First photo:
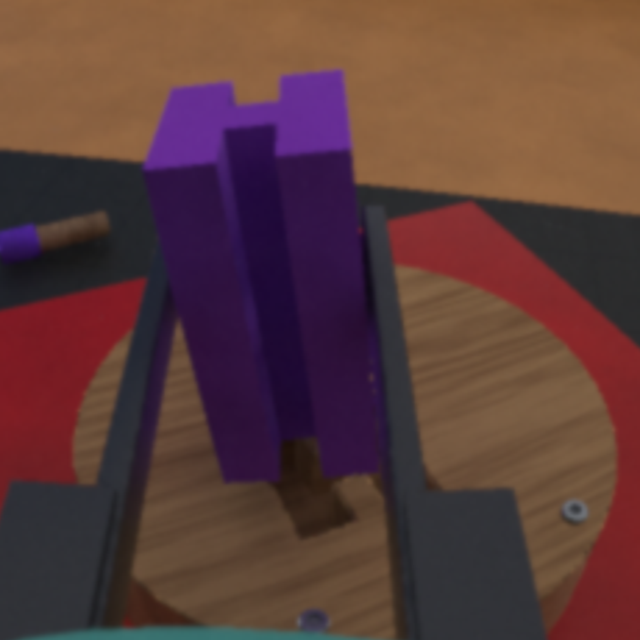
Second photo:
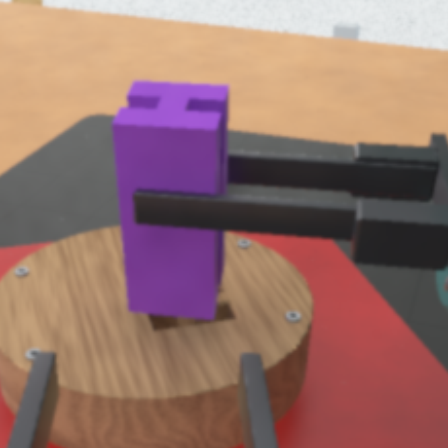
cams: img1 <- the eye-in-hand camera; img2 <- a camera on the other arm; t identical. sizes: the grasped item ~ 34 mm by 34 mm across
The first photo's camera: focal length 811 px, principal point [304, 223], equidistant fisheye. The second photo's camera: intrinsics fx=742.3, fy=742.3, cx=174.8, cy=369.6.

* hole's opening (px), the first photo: [339, 461]
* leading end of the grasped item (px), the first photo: [301, 423]
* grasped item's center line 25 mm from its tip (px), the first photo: [287, 342]
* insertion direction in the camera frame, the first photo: [-0.01, 0.85, 0.53]
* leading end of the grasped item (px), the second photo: [177, 289]
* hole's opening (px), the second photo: [186, 301]
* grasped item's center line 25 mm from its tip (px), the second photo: [176, 237]
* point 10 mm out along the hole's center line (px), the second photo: [186, 281]
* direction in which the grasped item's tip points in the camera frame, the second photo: [0.02, 0.72, 0.69]
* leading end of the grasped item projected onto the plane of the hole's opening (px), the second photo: [178, 312]
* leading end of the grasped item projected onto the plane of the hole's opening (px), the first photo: [301, 455]
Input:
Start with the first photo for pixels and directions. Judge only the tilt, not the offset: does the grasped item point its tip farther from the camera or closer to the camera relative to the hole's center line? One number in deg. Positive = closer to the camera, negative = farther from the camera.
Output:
-1
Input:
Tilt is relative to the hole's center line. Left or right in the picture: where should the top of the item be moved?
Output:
Right
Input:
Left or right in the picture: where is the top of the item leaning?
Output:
Left
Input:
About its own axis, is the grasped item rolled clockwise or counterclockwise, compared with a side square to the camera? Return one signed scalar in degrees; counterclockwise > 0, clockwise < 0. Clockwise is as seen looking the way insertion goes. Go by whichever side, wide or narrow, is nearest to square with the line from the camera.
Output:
-7
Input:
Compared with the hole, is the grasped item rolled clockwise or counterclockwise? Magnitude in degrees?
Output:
23 degrees clockwise
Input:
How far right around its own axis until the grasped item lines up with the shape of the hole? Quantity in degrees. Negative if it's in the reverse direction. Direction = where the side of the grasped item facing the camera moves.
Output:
23
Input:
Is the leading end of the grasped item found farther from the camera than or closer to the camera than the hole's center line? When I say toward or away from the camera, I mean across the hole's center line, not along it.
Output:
farther
